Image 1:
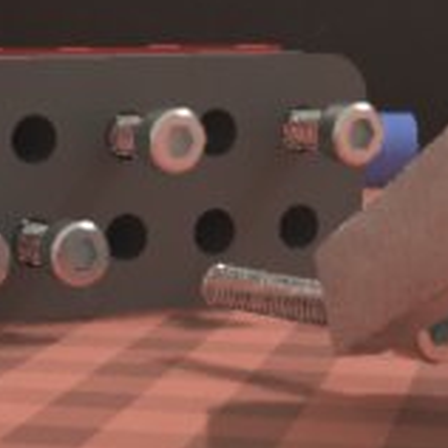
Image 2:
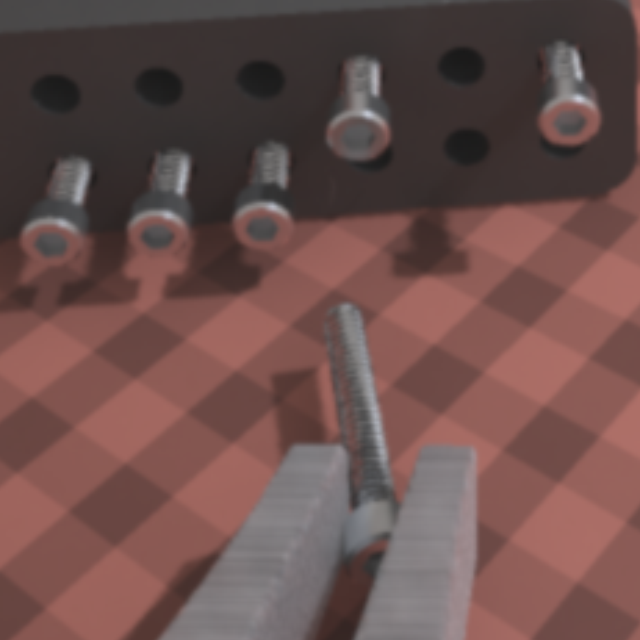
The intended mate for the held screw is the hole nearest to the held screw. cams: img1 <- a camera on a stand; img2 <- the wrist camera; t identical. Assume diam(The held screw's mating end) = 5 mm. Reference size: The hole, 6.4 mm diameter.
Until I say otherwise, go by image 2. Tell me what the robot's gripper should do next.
Swing the held screw's back end 9° left, pivoting on its tip. Move the held screw 2.3 mm right and 3.0 mm closer to the camera. Then push it straight in.

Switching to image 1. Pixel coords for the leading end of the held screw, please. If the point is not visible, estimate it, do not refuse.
(217, 285)

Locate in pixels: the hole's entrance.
(126, 237)

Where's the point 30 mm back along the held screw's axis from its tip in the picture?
(405, 320)

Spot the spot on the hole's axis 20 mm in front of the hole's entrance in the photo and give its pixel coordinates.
(203, 254)

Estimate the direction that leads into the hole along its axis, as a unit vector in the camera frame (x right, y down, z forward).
[-0.39, -0.19, 0.90]

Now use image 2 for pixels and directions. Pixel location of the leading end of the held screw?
(343, 318)

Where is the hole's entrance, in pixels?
(369, 154)

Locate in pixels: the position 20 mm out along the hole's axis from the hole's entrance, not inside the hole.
(365, 255)

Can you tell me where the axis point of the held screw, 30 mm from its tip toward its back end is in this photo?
(376, 521)

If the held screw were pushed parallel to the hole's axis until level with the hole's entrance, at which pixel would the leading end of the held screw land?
(351, 171)

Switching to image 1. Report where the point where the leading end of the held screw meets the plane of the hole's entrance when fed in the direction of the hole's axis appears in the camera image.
(108, 259)

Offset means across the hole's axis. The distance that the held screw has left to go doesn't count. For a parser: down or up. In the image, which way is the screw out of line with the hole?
down

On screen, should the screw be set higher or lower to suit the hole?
higher
